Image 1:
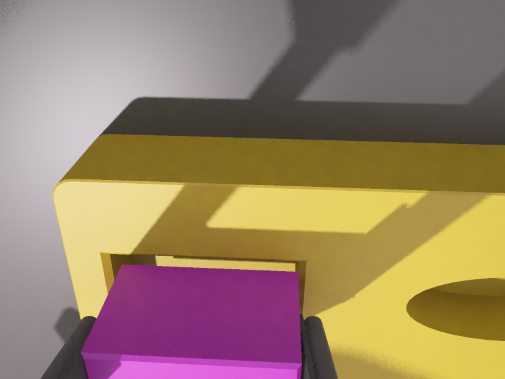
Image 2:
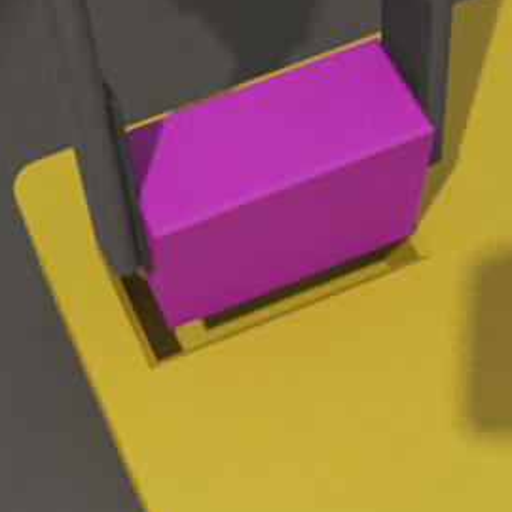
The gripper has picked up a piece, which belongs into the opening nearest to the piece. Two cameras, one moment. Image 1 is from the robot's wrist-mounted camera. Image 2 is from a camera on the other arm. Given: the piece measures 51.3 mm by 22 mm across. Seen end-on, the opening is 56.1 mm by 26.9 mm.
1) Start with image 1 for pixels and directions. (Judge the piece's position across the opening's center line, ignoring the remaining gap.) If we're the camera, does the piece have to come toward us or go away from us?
away from us

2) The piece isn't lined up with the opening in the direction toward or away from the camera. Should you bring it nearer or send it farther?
Farther

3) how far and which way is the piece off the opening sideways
1.8 mm right
